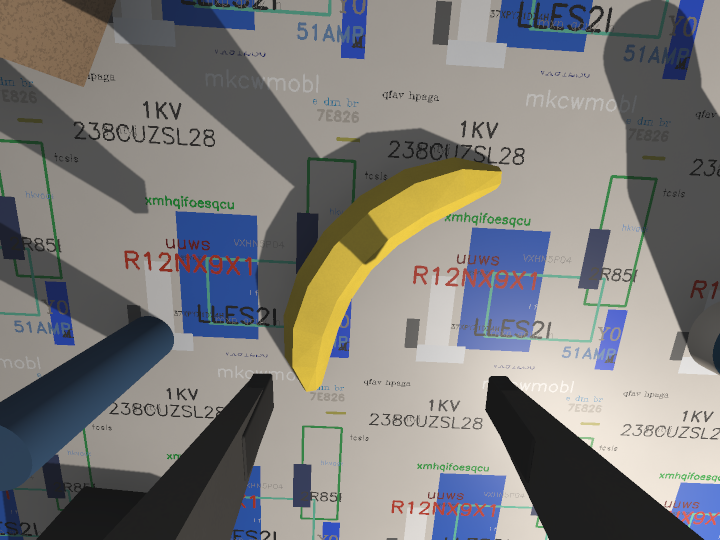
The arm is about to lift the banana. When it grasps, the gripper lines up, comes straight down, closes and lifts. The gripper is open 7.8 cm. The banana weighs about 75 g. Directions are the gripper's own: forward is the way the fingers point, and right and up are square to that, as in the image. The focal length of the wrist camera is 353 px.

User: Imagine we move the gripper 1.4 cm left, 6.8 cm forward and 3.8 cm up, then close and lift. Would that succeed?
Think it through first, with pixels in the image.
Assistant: Open fingertips: [274, 252] and [421, 255]
Their height above the table: 0.6 cm
Way in: clear.
The fingers overlap it by 2.1 cm from their tips.
Width at the pads: 4.9 cm
Once gripped, the pads press on it head-on.
Weight: about 75 g
Center of mass: [360, 261], 0.6 cm horizontally from the middle of where it's gripped
The pads can hold that.
Answer: Yes.

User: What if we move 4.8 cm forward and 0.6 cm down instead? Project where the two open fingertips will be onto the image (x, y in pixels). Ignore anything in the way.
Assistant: [295, 346] and [451, 348]

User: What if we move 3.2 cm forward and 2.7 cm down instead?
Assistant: [291, 404] and [456, 406]

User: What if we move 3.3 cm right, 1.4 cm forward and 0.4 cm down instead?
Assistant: [363, 381] and [553, 384]

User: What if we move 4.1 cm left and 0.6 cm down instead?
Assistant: [162, 404] and [375, 407]

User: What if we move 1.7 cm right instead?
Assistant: [319, 391] and [531, 393]

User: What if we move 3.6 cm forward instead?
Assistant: [291, 346] and [458, 349]

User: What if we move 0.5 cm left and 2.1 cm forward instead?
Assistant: [273, 362] and [456, 364]
